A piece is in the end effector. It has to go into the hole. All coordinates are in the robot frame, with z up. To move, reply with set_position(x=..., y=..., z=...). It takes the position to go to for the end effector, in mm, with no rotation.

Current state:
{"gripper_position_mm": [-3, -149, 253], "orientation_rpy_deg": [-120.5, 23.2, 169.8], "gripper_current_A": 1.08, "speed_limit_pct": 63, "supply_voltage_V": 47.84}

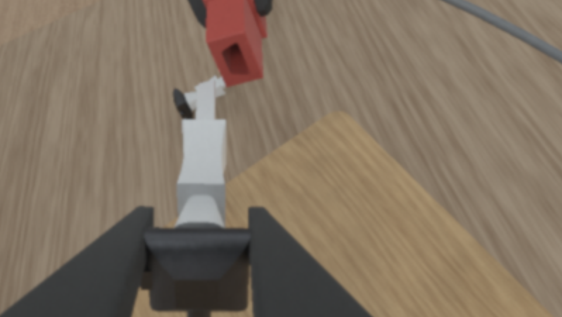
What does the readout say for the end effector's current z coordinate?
253 mm
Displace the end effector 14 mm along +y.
set_position(x=-3, y=-135, z=253)
